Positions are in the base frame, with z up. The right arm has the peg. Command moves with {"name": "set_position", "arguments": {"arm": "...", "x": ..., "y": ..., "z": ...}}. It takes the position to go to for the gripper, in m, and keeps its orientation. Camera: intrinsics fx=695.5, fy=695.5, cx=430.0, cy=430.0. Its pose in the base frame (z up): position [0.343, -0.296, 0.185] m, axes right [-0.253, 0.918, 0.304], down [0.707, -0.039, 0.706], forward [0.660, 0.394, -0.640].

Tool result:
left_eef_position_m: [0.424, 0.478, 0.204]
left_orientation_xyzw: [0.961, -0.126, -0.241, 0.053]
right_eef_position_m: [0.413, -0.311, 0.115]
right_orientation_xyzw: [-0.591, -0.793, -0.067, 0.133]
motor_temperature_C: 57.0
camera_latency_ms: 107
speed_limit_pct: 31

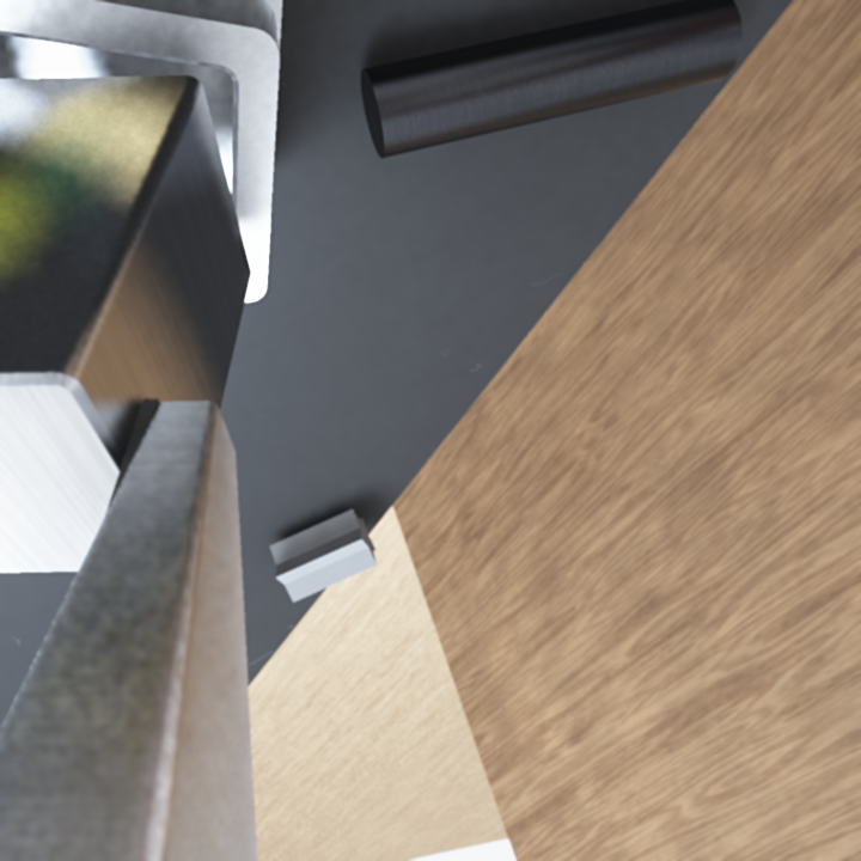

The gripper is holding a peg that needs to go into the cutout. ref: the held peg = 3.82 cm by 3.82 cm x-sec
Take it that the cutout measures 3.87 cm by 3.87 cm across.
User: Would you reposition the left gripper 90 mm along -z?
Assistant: {"name": "set_position", "arguments": {"arm": "left", "x": 0.424, "y": 0.478, "z": 0.114}}
